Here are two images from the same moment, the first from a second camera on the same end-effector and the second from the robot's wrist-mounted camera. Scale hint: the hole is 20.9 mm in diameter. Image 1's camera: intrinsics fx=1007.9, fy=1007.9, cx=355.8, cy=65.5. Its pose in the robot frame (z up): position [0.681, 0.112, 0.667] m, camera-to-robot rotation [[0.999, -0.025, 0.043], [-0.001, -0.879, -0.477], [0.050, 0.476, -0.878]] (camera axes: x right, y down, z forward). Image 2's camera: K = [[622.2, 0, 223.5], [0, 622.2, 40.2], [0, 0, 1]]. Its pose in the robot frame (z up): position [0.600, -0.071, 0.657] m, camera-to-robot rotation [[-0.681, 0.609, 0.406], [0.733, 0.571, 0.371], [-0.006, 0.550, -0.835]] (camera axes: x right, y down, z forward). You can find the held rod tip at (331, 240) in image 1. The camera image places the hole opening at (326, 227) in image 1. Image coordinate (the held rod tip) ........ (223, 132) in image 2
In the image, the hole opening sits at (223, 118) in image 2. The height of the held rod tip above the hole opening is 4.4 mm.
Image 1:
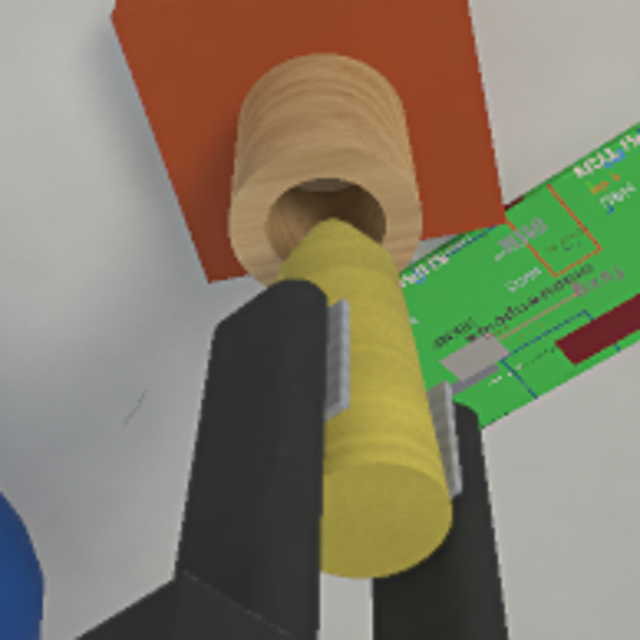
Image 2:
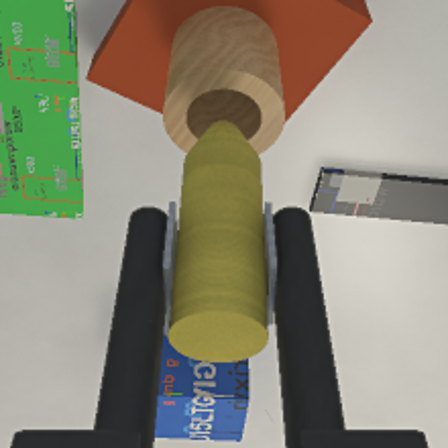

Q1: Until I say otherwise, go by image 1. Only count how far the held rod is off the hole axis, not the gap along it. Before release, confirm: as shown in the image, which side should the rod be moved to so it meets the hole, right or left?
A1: Left
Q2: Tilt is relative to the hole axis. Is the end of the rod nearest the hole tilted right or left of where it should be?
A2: left
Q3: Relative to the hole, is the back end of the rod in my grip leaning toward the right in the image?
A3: Yes
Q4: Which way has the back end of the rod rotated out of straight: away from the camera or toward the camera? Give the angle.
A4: Toward the camera, 2.0°
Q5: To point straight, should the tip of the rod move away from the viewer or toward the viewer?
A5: toward
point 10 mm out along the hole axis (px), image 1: (327, 265)
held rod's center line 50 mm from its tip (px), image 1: (364, 479)
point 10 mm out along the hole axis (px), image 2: (223, 144)
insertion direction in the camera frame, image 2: [0.01, -0.55, 0.83]
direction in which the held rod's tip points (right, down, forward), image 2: [0.02, -0.60, 0.80]
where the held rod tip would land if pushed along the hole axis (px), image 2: (223, 121)
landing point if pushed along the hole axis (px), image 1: (330, 224)
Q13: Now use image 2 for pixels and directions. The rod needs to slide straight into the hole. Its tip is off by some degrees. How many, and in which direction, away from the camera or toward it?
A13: 3.6 degrees, toward the camera.
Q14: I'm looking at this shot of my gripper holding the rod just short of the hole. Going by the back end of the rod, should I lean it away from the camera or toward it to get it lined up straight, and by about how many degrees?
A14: Toward the camera, 3.6°
